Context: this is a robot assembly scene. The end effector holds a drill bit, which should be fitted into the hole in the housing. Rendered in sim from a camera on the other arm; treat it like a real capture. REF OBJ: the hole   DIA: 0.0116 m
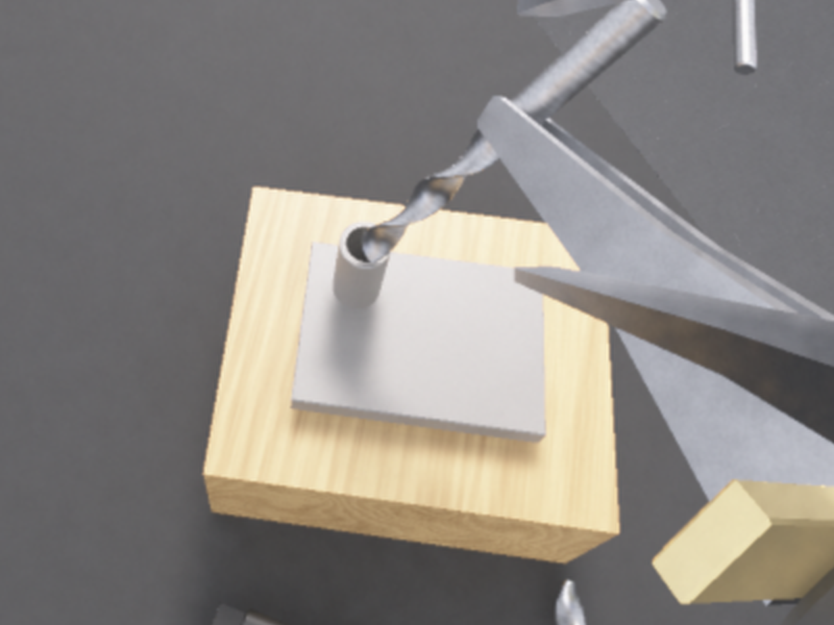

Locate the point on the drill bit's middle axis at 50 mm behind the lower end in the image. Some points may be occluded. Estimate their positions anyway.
(489, 143)
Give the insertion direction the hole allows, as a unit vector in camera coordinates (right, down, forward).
[-0.02, 0.52, 0.85]
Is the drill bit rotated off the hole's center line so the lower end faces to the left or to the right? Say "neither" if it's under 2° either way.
left
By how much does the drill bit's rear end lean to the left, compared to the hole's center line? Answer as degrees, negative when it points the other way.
-28
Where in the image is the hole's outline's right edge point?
(385, 248)
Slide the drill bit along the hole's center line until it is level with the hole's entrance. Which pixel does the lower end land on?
(367, 254)
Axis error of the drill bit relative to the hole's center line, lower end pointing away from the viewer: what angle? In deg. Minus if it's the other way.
-19
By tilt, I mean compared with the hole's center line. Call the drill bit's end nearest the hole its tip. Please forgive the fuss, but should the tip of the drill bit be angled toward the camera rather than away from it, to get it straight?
No
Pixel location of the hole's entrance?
(365, 244)
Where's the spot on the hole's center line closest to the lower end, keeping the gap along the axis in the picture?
(366, 238)
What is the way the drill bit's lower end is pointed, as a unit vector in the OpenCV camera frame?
[-0.54, 0.57, 0.62]
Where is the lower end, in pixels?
(368, 249)
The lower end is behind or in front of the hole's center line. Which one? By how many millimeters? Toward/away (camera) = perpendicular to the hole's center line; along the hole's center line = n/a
in front, 3 mm
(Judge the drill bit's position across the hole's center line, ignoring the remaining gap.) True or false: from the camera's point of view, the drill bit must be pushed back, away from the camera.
True
